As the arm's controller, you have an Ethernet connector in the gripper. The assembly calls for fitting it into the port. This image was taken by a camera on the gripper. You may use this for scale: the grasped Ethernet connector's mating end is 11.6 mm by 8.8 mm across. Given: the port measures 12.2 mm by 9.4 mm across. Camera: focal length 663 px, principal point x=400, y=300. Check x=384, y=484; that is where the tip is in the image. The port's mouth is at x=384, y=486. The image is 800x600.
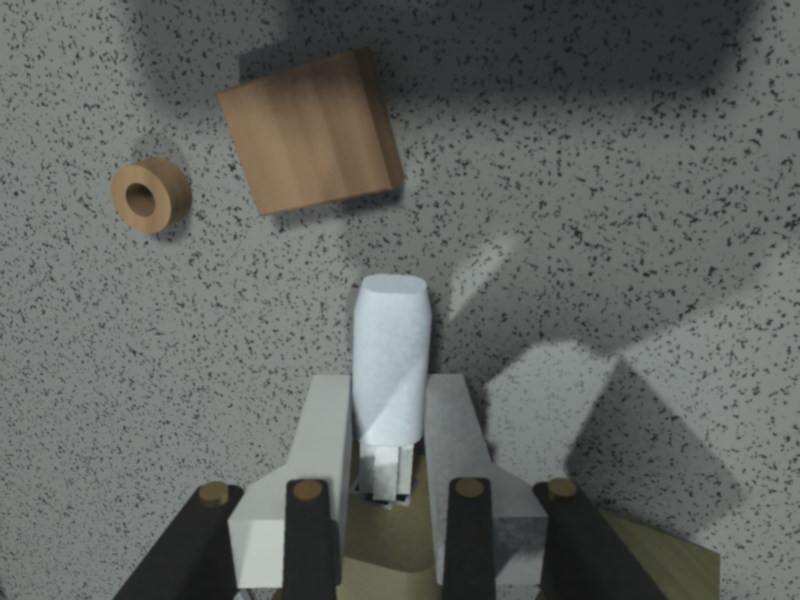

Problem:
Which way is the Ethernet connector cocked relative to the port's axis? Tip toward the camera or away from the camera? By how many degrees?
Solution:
toward, 1°
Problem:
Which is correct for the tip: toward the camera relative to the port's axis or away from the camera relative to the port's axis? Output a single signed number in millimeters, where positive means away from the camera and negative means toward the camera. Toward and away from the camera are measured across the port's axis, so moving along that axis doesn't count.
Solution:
0.0
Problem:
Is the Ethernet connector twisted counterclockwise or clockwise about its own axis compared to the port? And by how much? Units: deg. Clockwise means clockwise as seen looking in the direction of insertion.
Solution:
counterclockwise, 20°
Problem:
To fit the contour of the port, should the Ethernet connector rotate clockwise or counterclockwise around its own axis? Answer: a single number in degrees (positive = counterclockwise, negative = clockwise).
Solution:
-20
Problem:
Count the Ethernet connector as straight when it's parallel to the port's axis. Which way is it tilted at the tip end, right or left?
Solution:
left
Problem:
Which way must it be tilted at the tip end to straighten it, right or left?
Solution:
right
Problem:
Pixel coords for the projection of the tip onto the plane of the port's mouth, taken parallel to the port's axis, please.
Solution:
x=384, y=486
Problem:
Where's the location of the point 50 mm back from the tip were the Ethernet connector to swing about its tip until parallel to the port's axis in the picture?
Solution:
x=382, y=287
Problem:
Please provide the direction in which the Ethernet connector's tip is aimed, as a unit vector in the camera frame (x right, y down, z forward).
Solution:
[-0.05, 0.91, 0.42]
